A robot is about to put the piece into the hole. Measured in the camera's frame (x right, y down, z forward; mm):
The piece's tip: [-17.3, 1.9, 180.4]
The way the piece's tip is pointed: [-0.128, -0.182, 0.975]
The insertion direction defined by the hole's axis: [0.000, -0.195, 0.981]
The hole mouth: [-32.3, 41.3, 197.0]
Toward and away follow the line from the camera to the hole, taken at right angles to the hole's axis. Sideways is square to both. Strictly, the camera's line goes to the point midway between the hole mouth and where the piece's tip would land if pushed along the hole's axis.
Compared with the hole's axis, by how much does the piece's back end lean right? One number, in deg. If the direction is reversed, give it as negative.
7
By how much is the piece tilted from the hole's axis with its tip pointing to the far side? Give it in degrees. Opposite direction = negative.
4
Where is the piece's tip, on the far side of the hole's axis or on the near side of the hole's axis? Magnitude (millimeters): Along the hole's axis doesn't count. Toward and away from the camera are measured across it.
Near side, 44.4 mm
